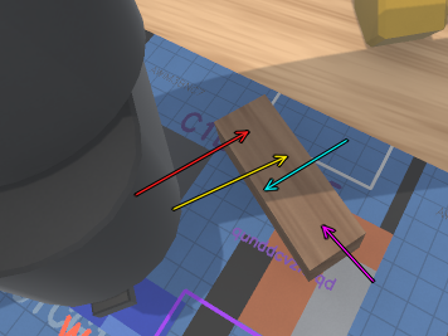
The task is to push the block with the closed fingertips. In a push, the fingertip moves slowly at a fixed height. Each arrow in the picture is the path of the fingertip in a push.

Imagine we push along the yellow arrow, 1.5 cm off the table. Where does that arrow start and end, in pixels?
From (173, 209) to (286, 156)

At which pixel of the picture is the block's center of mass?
(285, 184)

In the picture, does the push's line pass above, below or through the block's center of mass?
Above it

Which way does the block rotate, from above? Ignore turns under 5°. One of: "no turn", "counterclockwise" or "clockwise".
clockwise
